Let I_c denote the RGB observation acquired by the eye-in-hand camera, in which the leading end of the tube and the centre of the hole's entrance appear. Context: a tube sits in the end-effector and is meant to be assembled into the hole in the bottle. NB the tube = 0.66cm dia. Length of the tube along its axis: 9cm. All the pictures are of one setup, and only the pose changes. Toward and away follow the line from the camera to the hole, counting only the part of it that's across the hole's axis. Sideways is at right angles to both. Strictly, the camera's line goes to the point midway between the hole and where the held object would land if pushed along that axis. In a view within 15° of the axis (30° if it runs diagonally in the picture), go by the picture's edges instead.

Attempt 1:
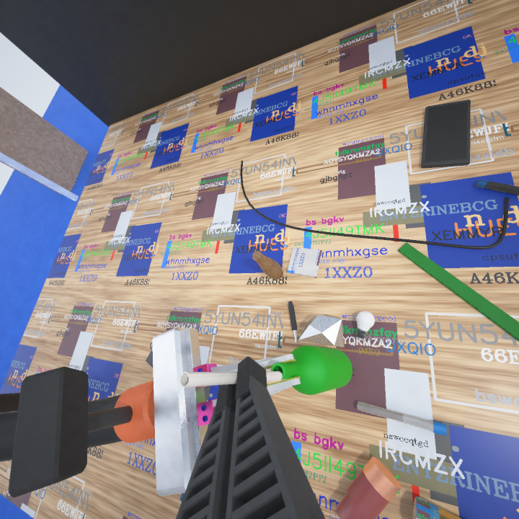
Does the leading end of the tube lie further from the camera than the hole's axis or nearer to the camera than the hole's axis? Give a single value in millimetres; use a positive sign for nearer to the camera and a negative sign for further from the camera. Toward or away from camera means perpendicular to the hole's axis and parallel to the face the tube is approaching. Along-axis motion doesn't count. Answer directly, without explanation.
1.3
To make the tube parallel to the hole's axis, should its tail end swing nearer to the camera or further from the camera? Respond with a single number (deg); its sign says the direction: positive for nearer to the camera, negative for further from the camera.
2
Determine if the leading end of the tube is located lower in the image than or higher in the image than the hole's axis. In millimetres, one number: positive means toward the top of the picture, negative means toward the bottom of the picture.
-3.2

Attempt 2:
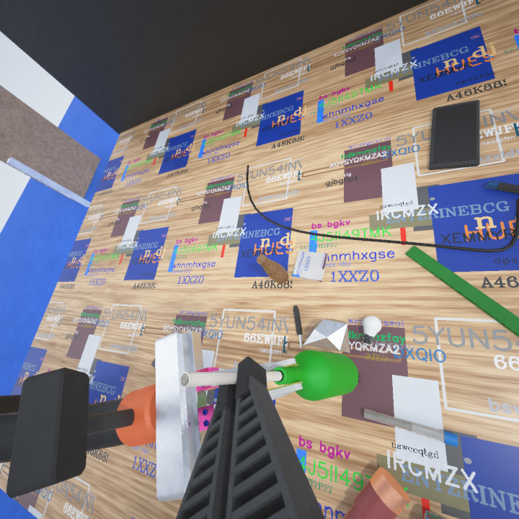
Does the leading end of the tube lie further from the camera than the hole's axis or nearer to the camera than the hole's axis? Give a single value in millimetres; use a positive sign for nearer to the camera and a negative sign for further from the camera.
-0.5
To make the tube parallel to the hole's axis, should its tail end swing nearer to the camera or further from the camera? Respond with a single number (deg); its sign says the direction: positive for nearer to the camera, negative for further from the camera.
0
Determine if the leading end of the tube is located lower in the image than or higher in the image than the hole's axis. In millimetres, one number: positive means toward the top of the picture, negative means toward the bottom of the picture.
-0.1

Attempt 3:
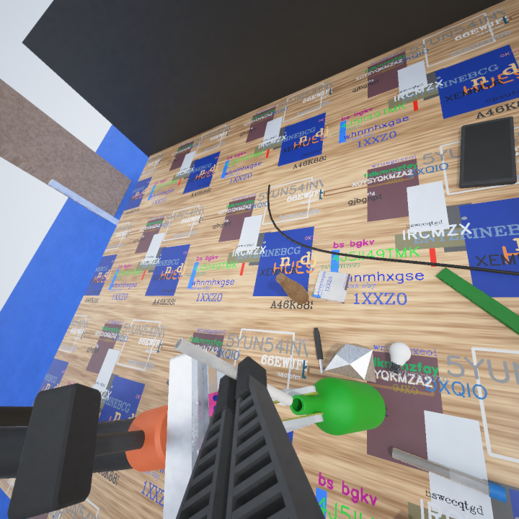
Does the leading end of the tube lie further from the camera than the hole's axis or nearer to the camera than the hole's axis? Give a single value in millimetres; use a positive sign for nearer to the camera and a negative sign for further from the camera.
-3.3
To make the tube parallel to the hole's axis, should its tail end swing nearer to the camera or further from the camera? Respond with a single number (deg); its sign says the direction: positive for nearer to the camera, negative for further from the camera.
11
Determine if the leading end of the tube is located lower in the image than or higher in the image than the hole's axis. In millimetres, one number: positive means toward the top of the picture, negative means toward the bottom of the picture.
2.3

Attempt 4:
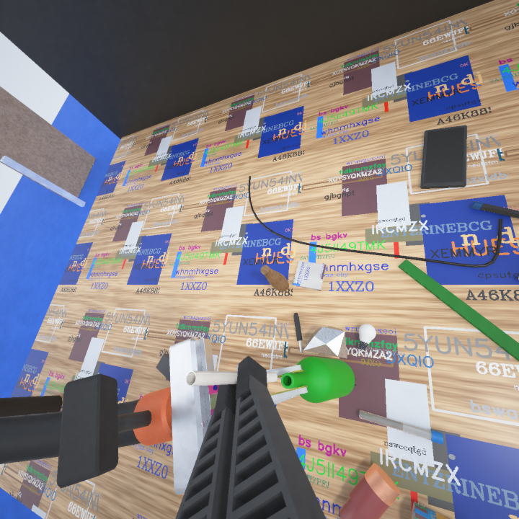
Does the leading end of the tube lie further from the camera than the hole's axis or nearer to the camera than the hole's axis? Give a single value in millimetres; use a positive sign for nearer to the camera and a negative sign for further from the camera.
3.2
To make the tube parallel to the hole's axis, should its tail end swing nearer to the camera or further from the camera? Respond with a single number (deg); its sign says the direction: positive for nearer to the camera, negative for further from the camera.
-4
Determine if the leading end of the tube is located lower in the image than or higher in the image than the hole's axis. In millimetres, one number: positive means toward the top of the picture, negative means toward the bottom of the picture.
3.1

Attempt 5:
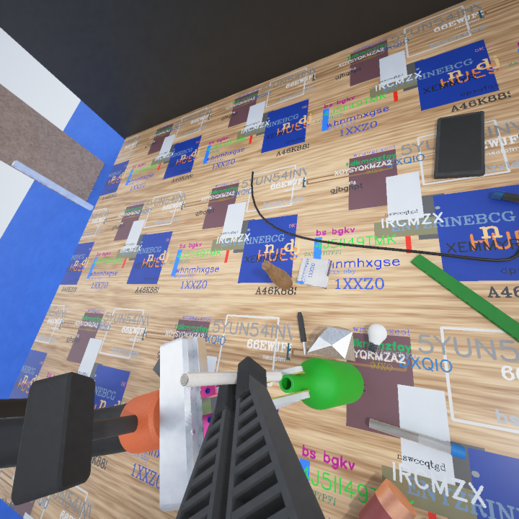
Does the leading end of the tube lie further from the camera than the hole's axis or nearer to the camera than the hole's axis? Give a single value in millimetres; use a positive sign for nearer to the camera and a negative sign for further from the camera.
-4.6
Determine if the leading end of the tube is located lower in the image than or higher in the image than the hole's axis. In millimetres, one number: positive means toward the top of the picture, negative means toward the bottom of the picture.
5.1

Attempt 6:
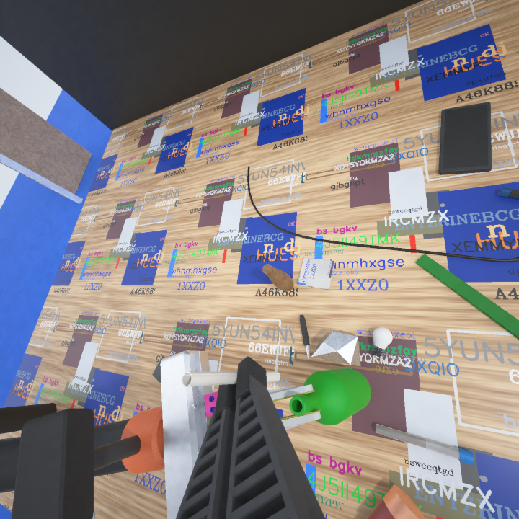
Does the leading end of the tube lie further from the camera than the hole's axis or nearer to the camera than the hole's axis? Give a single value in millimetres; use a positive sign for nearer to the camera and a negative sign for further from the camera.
-9.9
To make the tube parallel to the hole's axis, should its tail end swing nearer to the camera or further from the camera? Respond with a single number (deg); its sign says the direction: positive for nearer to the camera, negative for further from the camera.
-1
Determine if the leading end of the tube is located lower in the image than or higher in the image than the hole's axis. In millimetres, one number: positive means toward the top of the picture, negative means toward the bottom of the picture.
21.1

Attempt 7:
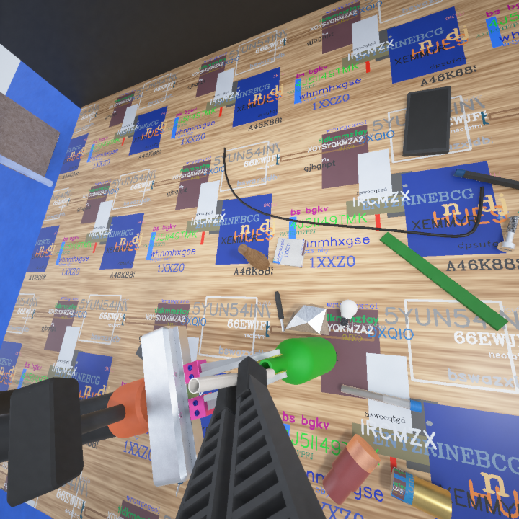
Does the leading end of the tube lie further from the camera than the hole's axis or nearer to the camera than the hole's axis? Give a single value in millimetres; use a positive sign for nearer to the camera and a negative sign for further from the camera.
6.7
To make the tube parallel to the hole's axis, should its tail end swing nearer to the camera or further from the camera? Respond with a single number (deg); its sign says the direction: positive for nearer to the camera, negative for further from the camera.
-5
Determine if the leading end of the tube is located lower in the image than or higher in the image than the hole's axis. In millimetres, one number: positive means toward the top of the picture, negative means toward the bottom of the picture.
-5.0

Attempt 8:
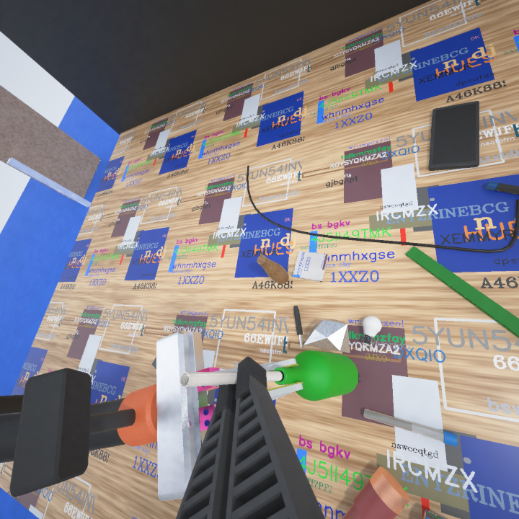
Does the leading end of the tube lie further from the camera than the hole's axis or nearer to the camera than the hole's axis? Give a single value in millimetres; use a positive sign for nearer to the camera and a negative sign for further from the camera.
0.0
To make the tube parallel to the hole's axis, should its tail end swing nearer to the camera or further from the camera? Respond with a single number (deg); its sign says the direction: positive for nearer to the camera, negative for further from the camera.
0
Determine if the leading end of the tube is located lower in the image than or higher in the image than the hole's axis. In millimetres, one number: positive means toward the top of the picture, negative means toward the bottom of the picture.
0.0
